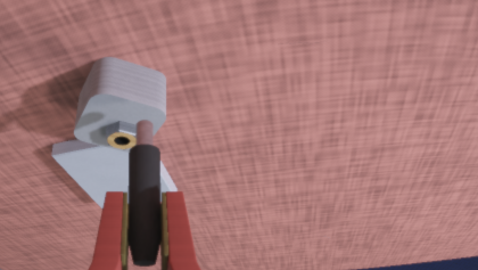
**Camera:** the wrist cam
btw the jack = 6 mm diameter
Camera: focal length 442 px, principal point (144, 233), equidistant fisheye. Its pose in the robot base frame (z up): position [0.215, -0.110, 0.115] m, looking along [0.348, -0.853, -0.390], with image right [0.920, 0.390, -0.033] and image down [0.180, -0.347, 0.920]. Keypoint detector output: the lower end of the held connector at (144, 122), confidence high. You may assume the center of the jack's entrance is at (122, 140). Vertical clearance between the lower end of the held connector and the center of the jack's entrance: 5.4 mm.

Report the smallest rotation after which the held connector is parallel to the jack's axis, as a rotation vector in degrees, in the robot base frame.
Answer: [-2, -3, 0]
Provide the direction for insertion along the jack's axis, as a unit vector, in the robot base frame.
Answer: [0.00, 0.00, -1.00]
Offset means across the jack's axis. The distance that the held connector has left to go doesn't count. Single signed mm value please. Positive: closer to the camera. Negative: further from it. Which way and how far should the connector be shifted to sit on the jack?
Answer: -19
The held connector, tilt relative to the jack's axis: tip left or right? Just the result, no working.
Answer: left
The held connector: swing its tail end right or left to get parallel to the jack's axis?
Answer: left
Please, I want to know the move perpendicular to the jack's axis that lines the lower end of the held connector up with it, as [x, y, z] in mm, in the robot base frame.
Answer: [-0.5, -20.2, 0.0]
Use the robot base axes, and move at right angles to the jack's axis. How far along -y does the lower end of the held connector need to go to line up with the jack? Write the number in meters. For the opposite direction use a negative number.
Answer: +0.020
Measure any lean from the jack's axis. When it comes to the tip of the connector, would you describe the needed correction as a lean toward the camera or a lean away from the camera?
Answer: Away
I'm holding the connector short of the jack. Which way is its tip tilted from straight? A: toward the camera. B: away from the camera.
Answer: A
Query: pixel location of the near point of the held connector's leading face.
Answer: (144, 119)
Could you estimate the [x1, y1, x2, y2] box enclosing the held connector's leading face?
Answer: [138, 119, 150, 126]
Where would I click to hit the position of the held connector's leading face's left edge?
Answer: (138, 122)
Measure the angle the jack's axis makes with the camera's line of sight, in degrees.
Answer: 55 deg
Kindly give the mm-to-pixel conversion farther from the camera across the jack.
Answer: 1.6
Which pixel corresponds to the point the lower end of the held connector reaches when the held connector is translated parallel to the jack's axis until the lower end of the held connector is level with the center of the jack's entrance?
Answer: (145, 109)
